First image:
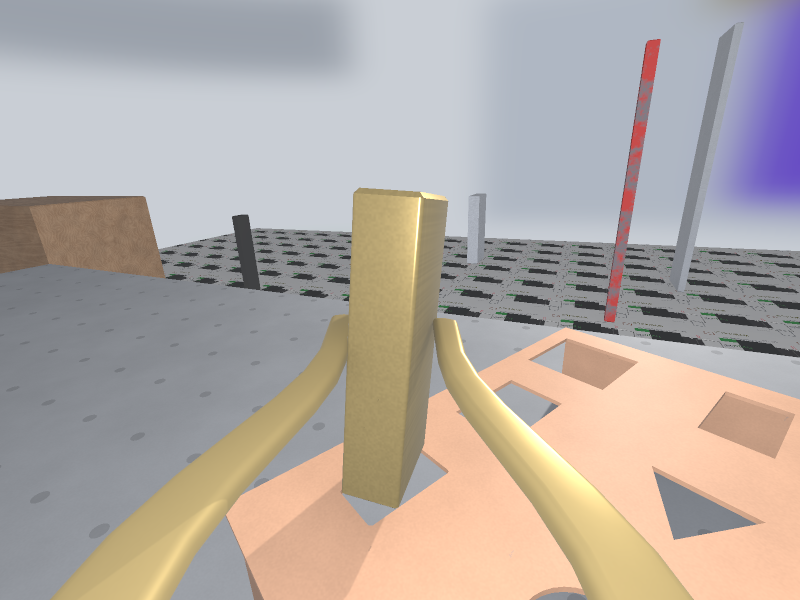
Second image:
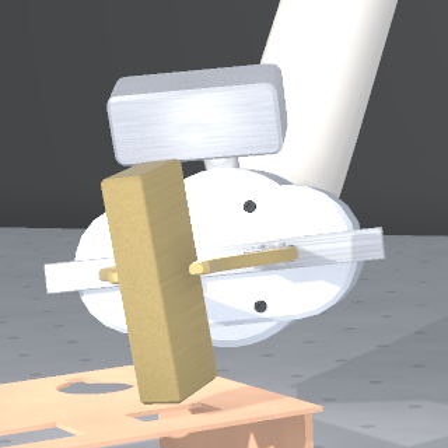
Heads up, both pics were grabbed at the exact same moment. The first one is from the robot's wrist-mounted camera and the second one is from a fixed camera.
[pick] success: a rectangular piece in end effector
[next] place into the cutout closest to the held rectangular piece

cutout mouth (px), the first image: (395, 480)
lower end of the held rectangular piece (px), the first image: (386, 468)
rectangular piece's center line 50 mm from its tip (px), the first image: (398, 304)
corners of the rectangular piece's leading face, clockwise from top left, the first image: (380, 437), (420, 446), (394, 508), (345, 494)
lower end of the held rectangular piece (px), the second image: (180, 391)
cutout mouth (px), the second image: (173, 412)
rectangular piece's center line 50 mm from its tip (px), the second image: (155, 250)
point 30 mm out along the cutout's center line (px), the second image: (168, 325)
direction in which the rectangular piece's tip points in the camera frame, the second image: [0.19, 0.96, 0.21]
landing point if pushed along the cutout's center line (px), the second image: (181, 410)
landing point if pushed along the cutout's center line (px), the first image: (387, 486)
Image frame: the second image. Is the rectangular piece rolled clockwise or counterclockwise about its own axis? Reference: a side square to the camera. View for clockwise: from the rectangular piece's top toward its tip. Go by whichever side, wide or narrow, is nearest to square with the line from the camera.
clockwise
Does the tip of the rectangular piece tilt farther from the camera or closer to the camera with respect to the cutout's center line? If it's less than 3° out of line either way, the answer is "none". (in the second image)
farther
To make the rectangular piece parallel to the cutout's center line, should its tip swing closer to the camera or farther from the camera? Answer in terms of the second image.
closer
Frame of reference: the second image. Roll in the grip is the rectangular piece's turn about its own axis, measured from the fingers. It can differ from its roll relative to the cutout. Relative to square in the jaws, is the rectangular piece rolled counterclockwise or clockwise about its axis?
clockwise
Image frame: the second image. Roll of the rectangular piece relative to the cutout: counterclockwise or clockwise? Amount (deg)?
counterclockwise, 34°
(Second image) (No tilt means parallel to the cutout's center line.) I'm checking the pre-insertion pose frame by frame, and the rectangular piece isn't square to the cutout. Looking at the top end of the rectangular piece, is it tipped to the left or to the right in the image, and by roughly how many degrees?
To the left, about 7°
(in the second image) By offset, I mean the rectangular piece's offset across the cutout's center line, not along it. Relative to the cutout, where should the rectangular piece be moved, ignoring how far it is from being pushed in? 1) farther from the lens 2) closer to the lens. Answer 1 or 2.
2
